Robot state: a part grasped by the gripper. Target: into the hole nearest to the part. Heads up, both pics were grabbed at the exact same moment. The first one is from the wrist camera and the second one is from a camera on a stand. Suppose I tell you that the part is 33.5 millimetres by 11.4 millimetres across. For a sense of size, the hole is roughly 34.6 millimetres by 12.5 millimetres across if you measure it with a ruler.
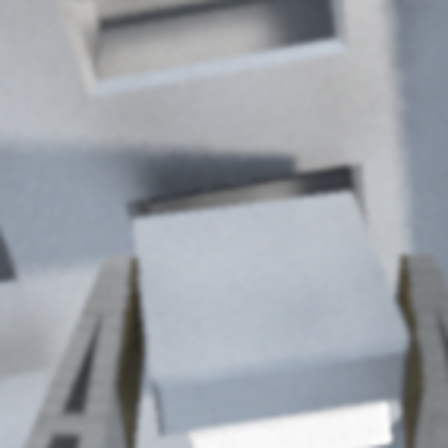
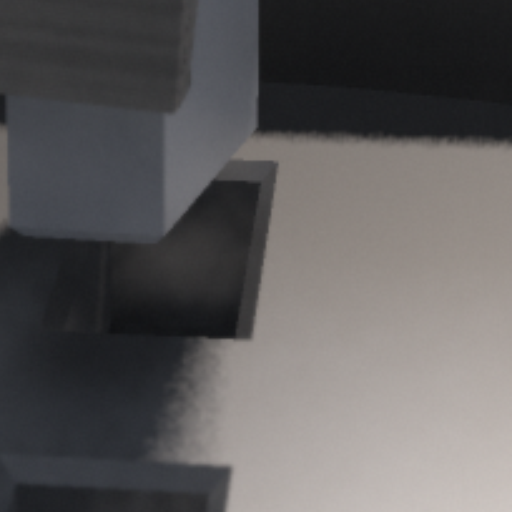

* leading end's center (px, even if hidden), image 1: (243,230)
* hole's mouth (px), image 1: (250,217)
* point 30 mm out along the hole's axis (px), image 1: (265,364)
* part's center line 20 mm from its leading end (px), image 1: (266,322)
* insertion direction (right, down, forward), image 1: [-0.08, -0.65, 0.75]
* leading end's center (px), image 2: (141,184)
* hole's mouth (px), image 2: (168,239)
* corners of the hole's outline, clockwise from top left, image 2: (112,160), (261,166), (233,331), (60,323)
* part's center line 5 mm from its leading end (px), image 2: (141,120)
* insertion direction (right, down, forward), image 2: [-0.01, 0.91, 0.41]
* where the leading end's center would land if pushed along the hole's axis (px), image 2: (141,242)
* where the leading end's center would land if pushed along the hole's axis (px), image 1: (241,209)

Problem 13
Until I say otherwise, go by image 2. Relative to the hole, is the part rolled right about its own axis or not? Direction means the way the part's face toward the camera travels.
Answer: no

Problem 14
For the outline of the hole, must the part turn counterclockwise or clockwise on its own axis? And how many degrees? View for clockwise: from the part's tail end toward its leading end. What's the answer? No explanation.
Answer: counterclockwise, 8°

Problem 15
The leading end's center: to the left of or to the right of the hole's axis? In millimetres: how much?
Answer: left, 2.1 mm

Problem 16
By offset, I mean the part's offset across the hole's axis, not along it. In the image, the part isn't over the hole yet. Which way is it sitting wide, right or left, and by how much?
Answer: Left, 2.1 mm

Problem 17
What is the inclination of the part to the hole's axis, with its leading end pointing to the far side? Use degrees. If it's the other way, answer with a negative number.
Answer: -6

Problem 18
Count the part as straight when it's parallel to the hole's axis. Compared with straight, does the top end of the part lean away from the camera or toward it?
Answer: away

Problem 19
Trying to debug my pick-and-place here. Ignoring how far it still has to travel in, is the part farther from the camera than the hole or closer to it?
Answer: Closer

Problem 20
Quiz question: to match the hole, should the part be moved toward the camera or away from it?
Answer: Away from it

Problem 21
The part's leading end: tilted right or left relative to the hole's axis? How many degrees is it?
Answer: right, 1°
